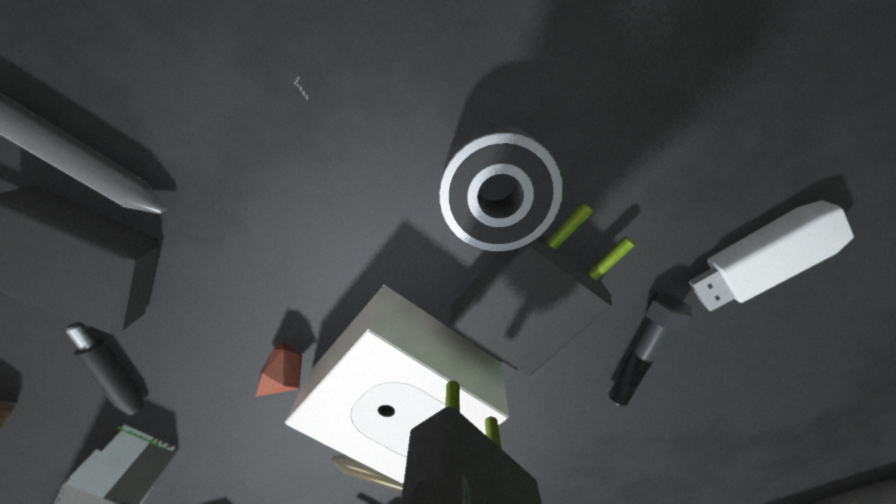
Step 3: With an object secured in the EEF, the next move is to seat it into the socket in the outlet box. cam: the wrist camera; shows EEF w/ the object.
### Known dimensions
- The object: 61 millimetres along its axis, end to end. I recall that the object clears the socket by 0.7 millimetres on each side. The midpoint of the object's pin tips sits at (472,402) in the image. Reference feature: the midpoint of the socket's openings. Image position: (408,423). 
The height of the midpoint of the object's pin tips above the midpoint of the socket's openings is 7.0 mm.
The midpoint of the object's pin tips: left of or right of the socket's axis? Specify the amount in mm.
Right, 21.0 mm
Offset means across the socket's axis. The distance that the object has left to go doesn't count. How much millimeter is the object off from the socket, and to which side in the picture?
21.0 mm to the right
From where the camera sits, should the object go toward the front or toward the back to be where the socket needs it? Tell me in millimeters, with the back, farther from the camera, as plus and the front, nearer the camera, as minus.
+20.1 mm
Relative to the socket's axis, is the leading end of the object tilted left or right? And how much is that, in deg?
Left, 1°
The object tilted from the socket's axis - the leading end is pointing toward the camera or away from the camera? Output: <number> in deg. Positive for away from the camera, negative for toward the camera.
3
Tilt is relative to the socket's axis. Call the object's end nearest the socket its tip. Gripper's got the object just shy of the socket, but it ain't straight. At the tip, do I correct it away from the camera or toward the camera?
Toward
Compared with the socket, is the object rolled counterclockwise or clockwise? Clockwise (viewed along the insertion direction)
Clockwise
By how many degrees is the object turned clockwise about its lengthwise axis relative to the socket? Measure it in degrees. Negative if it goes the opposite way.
10
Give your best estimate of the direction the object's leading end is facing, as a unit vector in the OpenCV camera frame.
[0.01, -0.39, 0.92]
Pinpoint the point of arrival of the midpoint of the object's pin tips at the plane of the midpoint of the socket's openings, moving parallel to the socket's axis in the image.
(471,385)
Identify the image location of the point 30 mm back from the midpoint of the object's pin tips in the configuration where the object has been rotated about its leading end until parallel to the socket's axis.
(476,503)
